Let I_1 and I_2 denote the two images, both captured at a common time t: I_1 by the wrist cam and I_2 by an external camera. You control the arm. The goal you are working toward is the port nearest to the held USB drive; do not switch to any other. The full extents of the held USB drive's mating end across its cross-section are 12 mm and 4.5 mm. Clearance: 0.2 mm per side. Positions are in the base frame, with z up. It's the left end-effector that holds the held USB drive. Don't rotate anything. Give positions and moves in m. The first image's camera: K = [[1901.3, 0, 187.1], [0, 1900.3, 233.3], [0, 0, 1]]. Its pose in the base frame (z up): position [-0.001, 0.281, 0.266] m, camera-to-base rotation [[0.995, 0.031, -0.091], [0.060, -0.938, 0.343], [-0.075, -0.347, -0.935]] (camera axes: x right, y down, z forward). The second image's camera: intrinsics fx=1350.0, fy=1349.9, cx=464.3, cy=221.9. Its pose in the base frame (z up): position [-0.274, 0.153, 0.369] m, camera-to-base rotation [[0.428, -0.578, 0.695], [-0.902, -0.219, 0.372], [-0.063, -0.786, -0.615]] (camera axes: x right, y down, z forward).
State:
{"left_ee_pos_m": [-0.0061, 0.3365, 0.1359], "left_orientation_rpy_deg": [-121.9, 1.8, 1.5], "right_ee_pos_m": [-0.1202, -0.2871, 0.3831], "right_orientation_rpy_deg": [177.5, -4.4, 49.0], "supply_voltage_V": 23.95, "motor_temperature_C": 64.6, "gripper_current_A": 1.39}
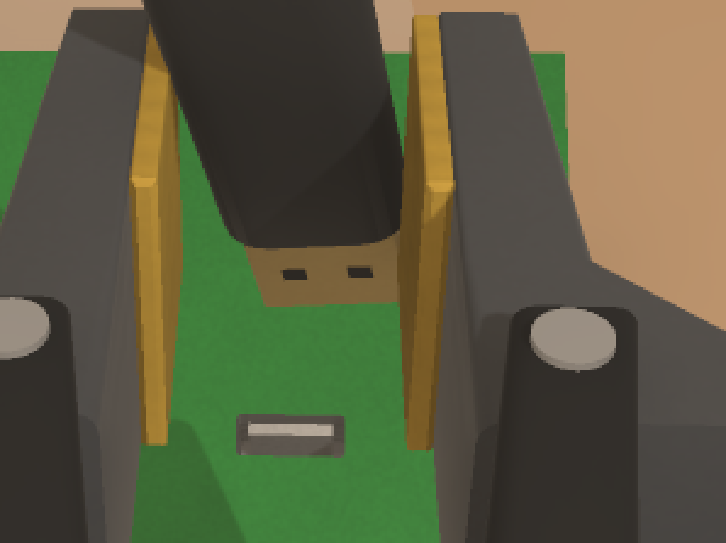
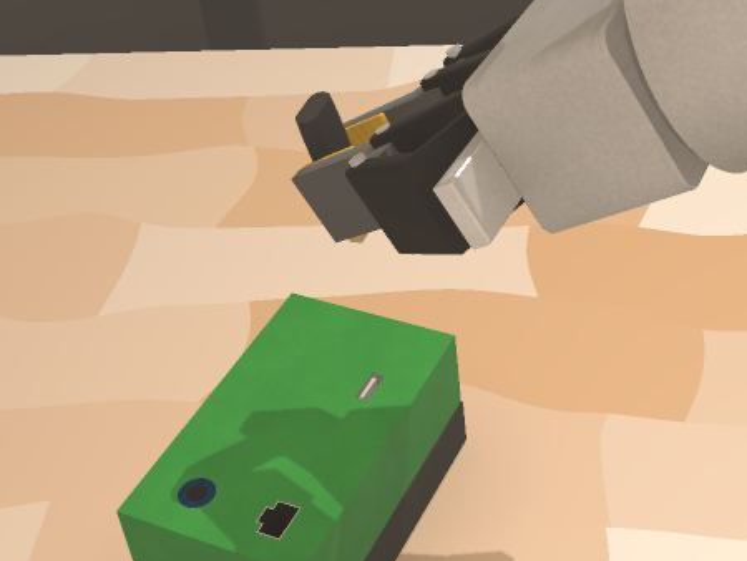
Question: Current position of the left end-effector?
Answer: [-0.0061, 0.3365, 0.1359]
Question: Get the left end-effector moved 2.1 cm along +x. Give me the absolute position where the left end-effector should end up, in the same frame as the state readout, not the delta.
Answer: [0.0149, 0.3365, 0.1359]
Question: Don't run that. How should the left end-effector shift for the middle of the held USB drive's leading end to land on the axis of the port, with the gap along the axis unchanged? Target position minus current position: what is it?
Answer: [-0.0055, 0.0027, 0.0000]
